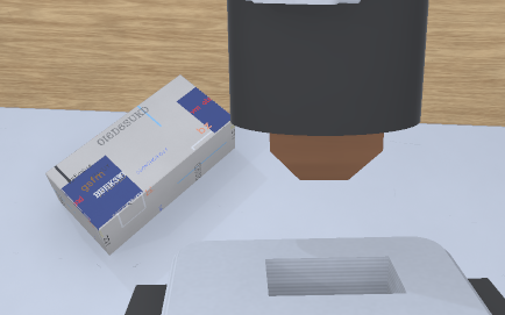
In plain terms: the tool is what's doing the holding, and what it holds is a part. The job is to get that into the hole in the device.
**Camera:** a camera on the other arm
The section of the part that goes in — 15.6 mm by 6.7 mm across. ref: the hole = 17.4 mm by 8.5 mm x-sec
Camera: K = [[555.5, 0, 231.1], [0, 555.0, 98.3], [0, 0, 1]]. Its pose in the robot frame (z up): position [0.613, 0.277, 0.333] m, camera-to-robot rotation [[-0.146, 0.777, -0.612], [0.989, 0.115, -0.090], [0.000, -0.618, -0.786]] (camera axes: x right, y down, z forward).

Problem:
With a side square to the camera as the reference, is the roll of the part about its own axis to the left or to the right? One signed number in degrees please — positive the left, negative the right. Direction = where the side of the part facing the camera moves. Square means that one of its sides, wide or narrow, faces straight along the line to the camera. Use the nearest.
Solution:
-6
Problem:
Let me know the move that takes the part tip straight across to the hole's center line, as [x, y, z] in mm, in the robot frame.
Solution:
[8.8, 0.9, 6.4]
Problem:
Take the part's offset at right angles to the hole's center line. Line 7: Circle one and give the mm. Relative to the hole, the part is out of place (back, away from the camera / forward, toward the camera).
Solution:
Back, away from the camera, 11 mm
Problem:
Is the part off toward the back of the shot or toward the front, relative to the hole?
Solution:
Toward the back
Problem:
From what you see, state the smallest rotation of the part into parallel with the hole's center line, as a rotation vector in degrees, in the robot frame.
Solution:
[0, 0, 0]
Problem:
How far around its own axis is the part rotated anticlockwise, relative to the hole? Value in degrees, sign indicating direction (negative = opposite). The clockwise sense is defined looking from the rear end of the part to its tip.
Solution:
-3
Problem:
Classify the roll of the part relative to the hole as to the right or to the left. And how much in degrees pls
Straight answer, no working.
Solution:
3 degrees left
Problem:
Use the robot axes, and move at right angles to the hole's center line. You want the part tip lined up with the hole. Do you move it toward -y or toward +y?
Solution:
+y
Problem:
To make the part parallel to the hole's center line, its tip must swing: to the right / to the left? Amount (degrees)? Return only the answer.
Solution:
0 degrees
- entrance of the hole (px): (331, 275)
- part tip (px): (322, 175)
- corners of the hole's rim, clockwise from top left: (264, 259), (388, 256), (407, 293), (268, 296)
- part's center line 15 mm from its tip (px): (324, 77)
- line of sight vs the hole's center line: 57 degrees
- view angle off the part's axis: 66 degrees
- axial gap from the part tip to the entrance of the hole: 1.0 cm
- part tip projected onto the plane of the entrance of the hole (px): (321, 233)
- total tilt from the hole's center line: 0 degrees
